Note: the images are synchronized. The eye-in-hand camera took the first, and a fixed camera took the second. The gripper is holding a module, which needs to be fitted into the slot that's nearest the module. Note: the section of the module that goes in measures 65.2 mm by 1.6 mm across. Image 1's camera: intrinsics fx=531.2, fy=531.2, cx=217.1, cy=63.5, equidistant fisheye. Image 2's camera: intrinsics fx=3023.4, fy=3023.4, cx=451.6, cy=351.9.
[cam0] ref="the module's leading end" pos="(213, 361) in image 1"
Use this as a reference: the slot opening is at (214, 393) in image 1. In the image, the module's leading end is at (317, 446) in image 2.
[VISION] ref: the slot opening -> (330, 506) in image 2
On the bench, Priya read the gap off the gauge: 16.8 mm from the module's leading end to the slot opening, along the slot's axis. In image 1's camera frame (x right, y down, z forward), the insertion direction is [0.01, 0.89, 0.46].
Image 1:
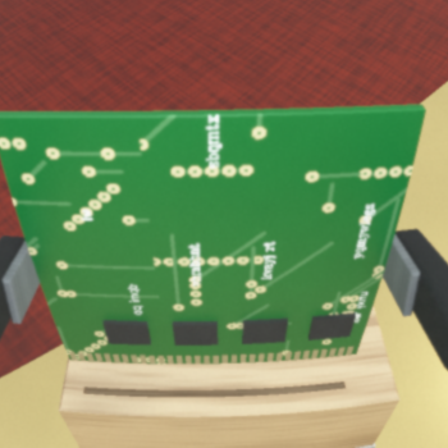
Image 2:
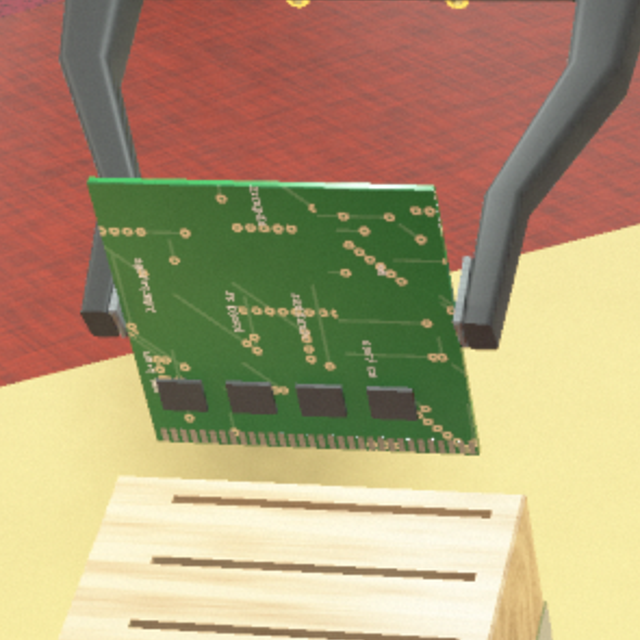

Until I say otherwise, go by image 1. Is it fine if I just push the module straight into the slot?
Yes. It's lined up and straight, so slide it straight in.
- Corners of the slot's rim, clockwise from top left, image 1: (86, 386), (342, 381), (343, 388), (85, 393)
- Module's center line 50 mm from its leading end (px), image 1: (209, 201)
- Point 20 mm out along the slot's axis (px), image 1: (213, 354)
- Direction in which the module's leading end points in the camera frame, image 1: [0.01, 0.89, 0.46]
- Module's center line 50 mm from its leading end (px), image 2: (274, 254)
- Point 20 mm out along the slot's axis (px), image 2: (314, 435)
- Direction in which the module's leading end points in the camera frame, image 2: [0.13, 0.73, 0.67]
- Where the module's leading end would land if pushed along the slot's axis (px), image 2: (330, 506)
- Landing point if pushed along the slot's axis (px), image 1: (214, 394)
